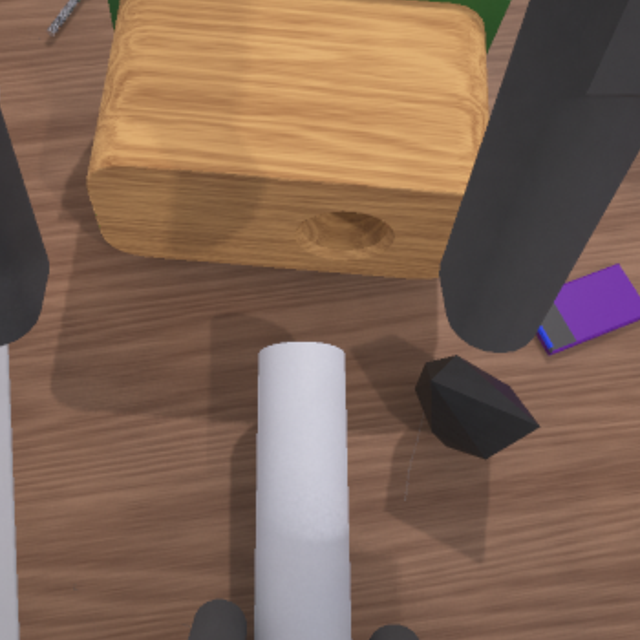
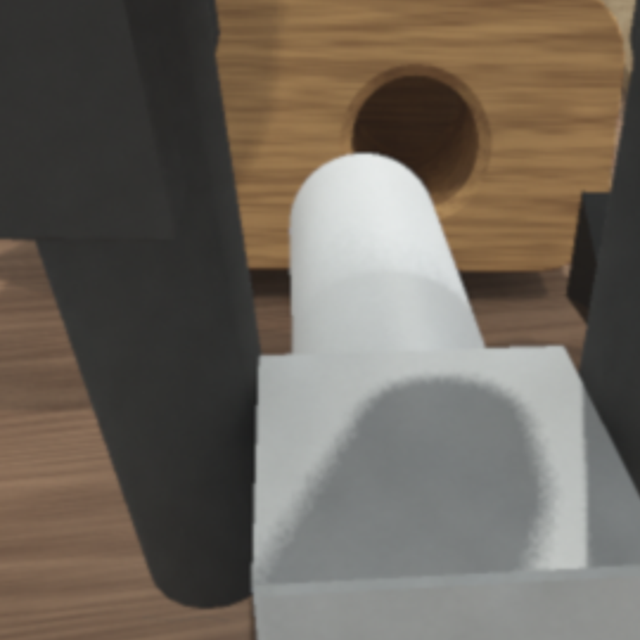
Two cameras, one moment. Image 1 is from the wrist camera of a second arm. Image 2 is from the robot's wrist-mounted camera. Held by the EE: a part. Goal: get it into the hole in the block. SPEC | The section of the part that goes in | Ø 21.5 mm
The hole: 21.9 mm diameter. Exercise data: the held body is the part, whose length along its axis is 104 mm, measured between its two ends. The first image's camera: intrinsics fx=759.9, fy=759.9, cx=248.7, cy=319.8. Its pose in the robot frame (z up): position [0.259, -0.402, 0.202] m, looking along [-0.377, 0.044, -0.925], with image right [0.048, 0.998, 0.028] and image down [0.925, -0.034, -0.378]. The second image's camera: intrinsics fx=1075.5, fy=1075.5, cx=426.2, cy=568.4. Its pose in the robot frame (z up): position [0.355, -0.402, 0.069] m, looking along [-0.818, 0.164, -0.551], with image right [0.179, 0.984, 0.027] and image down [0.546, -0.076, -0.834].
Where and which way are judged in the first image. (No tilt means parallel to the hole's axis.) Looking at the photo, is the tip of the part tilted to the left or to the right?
To the left.
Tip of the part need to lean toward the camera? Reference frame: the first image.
No
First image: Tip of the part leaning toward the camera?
Yes
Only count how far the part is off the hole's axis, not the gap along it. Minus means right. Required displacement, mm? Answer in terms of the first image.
-9 mm
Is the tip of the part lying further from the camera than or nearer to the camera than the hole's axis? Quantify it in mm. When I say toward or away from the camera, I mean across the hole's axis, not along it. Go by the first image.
further, 4 mm
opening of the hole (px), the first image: (344, 237)
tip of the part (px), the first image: (301, 354)
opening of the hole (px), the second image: (415, 147)
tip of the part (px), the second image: (363, 229)
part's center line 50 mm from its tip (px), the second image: (392, 381)
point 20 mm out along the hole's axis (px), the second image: (421, 176)
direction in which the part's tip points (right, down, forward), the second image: [-0.11, -0.59, 0.80]
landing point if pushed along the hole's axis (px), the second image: (362, 176)
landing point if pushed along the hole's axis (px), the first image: (307, 243)
